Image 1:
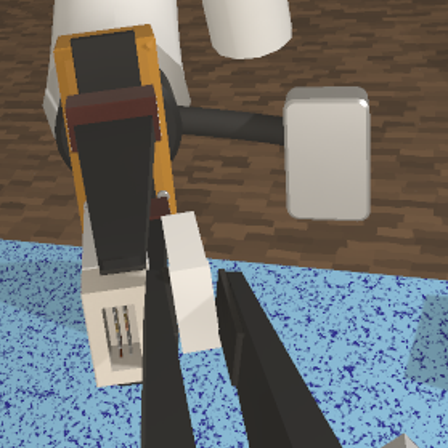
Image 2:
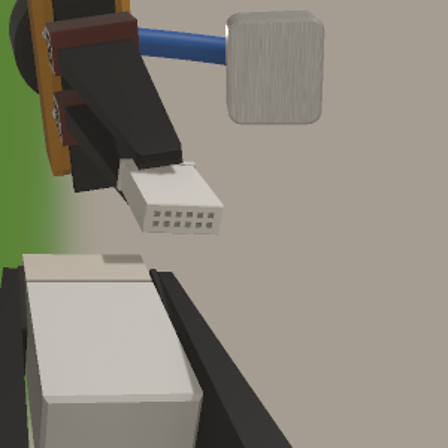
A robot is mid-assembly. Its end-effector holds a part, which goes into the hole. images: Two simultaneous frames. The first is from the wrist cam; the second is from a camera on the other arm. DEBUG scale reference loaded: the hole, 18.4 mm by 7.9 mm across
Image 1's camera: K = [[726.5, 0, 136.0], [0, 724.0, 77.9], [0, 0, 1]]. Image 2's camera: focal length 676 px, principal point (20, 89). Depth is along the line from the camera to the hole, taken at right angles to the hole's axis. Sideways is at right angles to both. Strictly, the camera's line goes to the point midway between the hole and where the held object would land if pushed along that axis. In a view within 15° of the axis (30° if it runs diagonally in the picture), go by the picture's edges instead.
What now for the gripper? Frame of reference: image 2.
Shift the part 27.9 mm to the left and 5.3 mm further from the camera. Then slide it straight in.

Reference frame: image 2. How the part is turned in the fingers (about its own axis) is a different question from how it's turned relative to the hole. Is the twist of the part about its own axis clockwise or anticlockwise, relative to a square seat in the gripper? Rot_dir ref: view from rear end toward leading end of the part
Anticlockwise
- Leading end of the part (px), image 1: (182, 247)
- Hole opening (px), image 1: (122, 338)
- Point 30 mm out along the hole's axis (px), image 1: (127, 433)
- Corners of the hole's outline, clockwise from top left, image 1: (101, 308), (134, 304), (143, 367), (111, 371)
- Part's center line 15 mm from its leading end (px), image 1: (190, 283)
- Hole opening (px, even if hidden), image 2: (78, 284)
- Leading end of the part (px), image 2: (183, 219)
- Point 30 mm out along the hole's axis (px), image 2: (61, 221)
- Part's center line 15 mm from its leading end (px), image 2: (165, 190)
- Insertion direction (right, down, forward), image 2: [0.07, 0.30, -0.95]
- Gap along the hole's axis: 0.2 mm
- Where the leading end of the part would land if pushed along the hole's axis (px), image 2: (183, 219)
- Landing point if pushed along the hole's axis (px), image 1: (182, 246)

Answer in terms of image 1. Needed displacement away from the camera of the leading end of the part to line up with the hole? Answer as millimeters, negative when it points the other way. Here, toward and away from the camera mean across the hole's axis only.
23.0

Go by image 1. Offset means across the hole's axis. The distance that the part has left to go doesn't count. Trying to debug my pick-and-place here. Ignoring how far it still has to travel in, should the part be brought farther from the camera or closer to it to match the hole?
Farther
